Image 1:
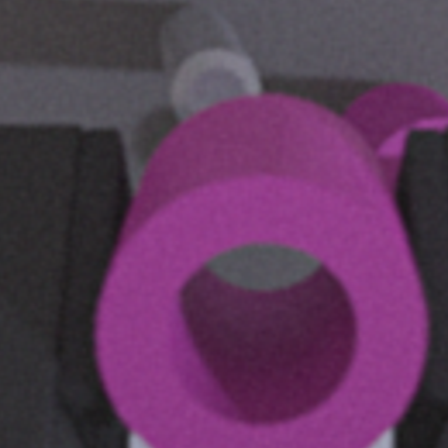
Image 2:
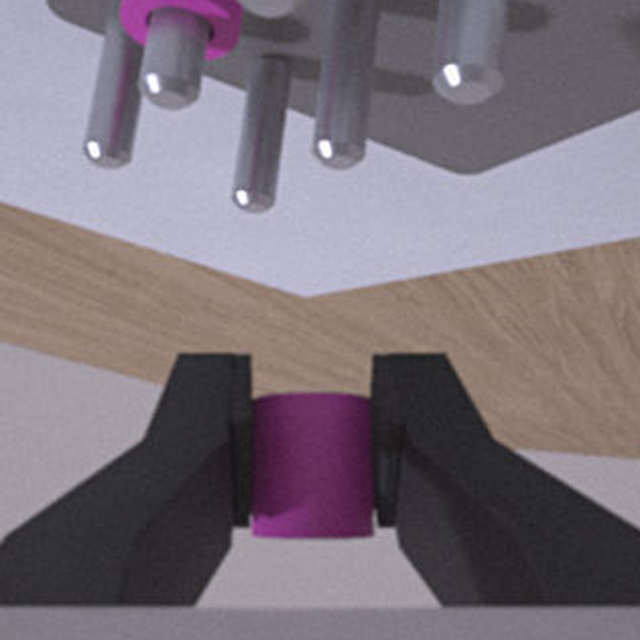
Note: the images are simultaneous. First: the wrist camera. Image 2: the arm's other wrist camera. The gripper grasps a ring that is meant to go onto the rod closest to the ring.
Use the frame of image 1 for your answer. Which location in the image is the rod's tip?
(217, 96)
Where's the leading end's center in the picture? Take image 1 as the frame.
(263, 218)
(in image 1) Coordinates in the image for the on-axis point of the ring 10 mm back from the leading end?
(263, 273)
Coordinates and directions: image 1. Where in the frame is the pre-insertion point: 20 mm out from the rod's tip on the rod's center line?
(239, 153)
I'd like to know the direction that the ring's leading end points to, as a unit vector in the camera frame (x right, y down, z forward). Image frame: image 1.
[-0.05, -0.13, 0.99]
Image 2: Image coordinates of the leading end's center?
(311, 398)
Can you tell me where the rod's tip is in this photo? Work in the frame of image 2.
(337, 162)
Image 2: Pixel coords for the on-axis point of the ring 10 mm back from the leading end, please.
(312, 470)
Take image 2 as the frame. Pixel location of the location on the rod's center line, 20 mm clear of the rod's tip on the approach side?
(323, 288)
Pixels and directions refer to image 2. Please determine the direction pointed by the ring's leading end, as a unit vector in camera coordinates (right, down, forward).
[0.00, -0.97, 0.24]
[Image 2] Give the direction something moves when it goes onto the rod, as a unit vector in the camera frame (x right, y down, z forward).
[0.12, -0.96, 0.23]
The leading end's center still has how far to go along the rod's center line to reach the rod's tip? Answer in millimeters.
36.2 mm
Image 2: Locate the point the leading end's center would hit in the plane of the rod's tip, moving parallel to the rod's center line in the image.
(337, 162)
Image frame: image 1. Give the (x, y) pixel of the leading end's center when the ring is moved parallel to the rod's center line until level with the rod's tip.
(217, 95)
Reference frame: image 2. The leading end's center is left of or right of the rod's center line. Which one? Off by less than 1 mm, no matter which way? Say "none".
none
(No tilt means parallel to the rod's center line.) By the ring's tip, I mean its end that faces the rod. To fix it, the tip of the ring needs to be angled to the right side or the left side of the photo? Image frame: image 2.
It needs to be angled to the right side.
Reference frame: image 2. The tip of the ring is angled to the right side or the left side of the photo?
It is angled to the left side.
